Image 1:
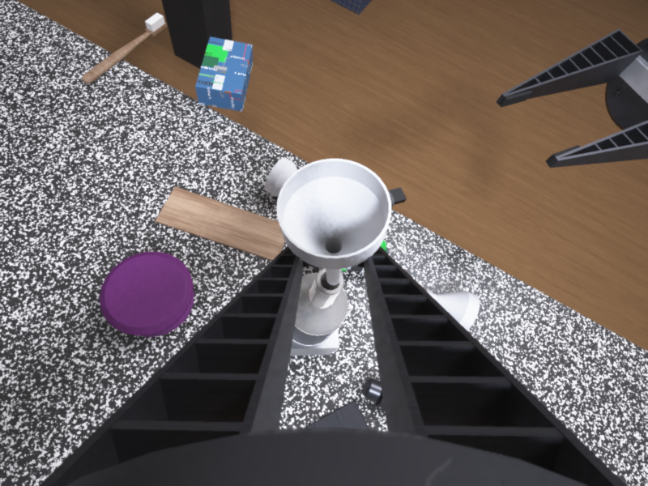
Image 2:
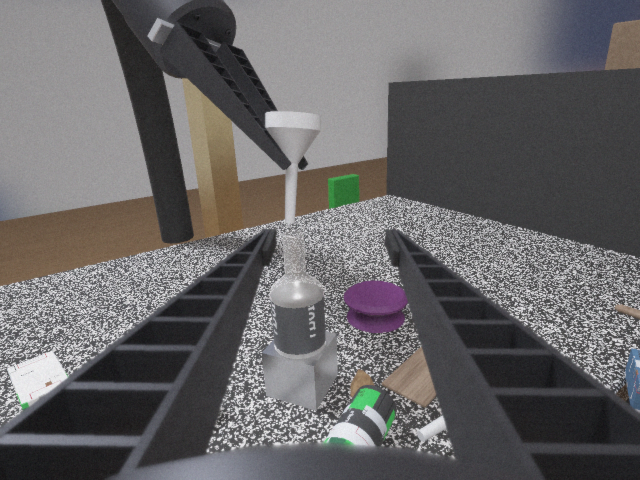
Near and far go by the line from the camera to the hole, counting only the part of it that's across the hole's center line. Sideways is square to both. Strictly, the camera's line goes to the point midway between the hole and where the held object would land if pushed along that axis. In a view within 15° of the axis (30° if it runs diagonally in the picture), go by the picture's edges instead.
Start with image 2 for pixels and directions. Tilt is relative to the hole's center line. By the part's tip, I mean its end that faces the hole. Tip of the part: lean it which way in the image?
Right

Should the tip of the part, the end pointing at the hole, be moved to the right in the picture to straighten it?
Yes

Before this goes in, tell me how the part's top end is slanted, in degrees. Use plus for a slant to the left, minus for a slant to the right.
-6°

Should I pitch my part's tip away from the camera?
Yes.

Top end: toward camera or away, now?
away

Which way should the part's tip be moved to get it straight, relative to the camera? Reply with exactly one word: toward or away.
away

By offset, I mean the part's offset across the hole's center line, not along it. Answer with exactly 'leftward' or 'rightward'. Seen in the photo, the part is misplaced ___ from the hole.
leftward

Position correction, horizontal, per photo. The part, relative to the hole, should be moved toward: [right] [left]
Right
